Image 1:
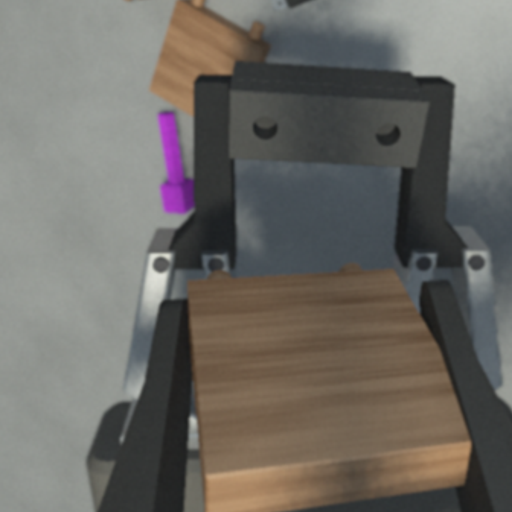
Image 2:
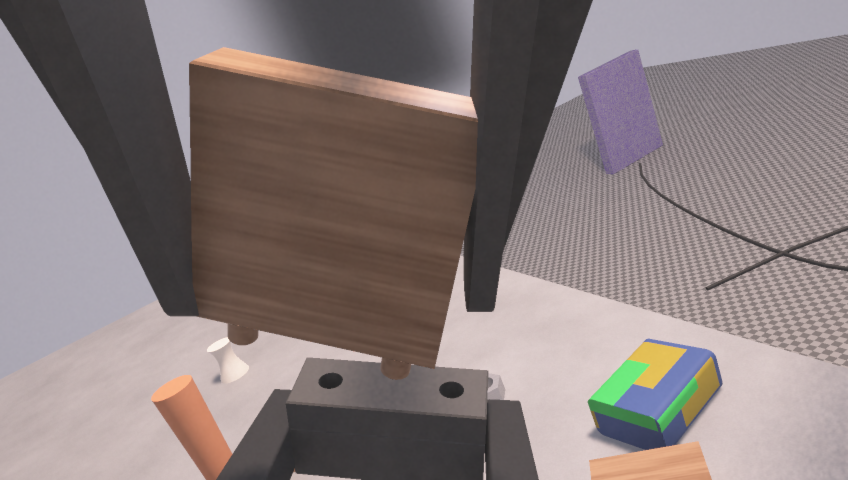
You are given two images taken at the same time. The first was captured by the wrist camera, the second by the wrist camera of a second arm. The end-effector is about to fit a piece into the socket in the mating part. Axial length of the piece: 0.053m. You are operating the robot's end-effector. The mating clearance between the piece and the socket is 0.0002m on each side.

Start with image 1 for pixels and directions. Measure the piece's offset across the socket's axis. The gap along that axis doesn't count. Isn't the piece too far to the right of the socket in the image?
No
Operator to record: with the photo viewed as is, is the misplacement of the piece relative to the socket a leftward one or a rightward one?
Leftward
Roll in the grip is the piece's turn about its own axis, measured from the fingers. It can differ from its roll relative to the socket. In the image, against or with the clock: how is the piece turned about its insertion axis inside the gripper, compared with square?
with the clock
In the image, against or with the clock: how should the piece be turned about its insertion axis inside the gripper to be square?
against the clock
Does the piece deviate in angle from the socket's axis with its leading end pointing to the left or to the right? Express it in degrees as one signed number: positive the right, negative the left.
-10
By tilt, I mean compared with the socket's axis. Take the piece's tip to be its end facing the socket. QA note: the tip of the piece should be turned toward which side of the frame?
Right
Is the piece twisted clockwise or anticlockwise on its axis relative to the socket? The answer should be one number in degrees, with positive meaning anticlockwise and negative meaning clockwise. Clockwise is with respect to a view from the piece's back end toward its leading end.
-1
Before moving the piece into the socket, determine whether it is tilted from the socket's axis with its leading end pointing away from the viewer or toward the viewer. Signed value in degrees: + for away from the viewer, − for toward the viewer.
-2
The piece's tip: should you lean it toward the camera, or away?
away
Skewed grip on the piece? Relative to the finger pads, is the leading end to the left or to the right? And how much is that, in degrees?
10° left
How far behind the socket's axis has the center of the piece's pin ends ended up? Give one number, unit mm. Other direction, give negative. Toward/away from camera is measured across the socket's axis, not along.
+22
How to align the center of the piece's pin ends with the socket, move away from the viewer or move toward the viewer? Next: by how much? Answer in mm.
22 mm toward
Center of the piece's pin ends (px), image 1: (285, 274)
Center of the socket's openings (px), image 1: (327, 131)
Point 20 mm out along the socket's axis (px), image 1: (334, 168)
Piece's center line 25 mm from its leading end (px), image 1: (310, 353)
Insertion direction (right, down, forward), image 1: [-0.03, -0.56, 0.83]
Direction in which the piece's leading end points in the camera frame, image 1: [-0.20, -0.56, 0.80]
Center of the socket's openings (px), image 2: (390, 385)
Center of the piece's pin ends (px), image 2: (318, 354)
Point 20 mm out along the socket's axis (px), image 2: (387, 316)
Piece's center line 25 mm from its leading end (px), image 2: (330, 241)
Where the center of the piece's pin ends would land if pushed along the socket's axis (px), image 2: (329, 456)
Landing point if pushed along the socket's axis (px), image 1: (283, 214)
